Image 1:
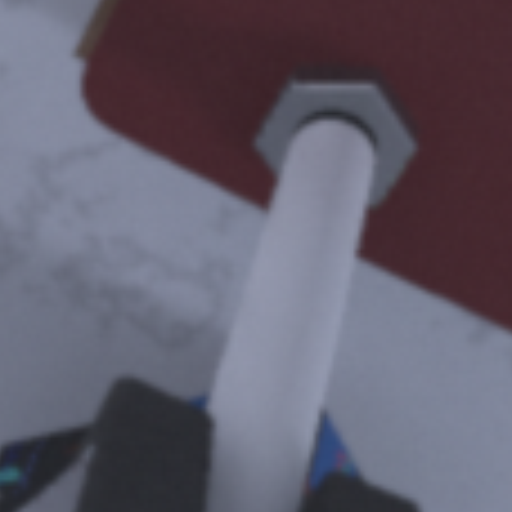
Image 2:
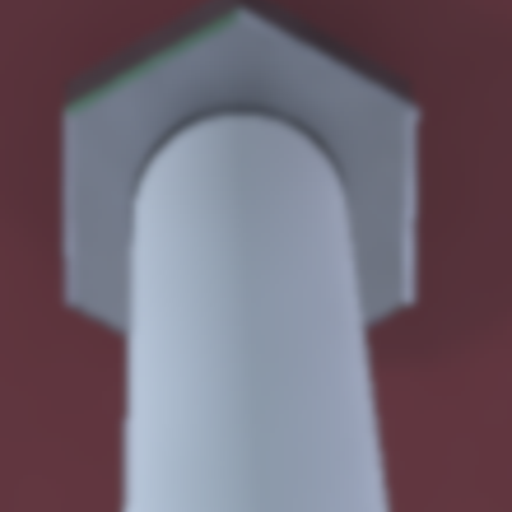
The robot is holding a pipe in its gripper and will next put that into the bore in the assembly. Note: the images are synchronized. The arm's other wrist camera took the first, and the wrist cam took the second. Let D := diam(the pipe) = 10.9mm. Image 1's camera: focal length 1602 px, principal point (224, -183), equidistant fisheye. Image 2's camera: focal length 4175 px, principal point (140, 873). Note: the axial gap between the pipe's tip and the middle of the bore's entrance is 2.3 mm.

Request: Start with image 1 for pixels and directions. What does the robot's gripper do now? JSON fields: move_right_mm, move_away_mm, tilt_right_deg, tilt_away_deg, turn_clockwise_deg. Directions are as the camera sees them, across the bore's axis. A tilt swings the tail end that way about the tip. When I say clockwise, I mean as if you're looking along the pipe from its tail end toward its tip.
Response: {"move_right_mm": 0.0, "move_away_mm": -0.2, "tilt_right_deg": 0, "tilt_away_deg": 0, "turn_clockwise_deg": 0}
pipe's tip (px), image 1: (331, 157)
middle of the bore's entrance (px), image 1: (334, 147)
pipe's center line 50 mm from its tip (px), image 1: (267, 398)
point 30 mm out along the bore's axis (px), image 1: (300, 276)
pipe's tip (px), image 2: (240, 219)
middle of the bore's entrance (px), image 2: (239, 209)
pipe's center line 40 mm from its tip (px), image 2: (254, 487)
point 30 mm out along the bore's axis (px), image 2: (249, 398)
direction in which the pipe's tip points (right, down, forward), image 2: [0.01, -0.43, 0.90]
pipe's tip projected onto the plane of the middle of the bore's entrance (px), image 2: (239, 206)
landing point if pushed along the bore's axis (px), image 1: (333, 148)

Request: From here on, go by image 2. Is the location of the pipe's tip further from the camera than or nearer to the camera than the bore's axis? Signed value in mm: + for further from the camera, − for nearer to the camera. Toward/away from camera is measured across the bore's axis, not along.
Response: -0.2
